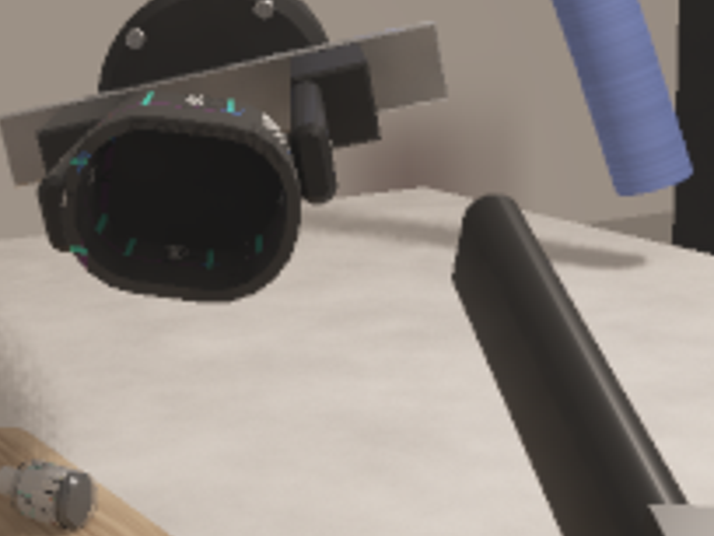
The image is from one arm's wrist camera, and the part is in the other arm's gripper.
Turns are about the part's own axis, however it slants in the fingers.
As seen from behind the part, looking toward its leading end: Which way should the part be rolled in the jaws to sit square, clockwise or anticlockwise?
Clockwise
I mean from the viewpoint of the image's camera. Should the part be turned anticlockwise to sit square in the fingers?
Yes
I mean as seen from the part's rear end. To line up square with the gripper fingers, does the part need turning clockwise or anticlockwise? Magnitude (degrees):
Clockwise, 18.9°
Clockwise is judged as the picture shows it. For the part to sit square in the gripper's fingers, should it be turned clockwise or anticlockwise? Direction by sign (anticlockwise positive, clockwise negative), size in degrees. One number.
18.9
